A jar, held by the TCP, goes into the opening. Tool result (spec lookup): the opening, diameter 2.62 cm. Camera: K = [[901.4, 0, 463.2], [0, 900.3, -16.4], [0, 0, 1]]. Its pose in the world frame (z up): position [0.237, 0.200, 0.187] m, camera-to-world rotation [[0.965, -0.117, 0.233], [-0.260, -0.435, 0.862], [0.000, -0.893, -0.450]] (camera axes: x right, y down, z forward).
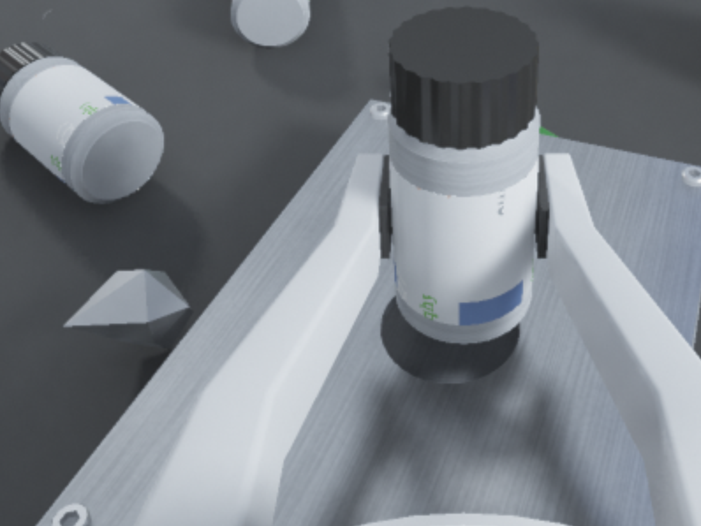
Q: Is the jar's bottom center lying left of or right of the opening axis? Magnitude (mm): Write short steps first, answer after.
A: Bottom at (463, 296), opening at (450, 324)
Gap along the axis ≈ 7.0 mm
Pushed straight in, it lands at (463, 324)
Its miss has a component of 13.3 px right
Scale that way ≈ 5.33 px/mm
Offset = 13.3 / 5.33 = 2.5 mm
Final answer: Right, 2.5 mm
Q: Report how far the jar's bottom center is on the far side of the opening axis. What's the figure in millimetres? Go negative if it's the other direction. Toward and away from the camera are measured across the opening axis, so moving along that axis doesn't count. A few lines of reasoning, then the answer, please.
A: Bottom at (463, 296), opening at (450, 324)
Gap along the axis ≈ 7.0 mm
Pushed straight in, it lands at (463, 324)
Its miss has a component of 0.3 px away from the camera
Scale that way ≈ 4.2 px/mm
Offset = 0.3 / 4.2 = 0.1 mm
Final answer: 0.1
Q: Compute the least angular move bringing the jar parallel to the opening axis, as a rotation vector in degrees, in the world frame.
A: [0, 0, 0]
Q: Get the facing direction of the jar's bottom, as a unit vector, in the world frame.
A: [0.00, 0.00, -1.00]
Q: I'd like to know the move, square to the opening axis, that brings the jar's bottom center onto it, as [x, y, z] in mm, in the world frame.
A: [-2.4, 0.6, 0.0]
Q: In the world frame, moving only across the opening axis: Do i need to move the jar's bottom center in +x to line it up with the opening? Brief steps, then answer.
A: Move right ≈ -2.5 mm, along [0.97, -0.25, 0.00]
Move away from the camera ≈ -0.1 mm, along [0.25, 0.97, 0.00]
x: -2.5 × 0.97 + -0.1 × 0.25 = -2.4 mm
Final answer: No
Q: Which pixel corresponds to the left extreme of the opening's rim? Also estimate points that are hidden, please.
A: (380, 325)
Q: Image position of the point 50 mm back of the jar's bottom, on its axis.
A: (463, 65)
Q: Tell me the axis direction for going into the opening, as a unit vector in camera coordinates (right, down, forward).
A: [0.00, 0.89, 0.45]
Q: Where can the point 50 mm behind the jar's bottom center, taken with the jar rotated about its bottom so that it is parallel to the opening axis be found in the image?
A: (463, 65)
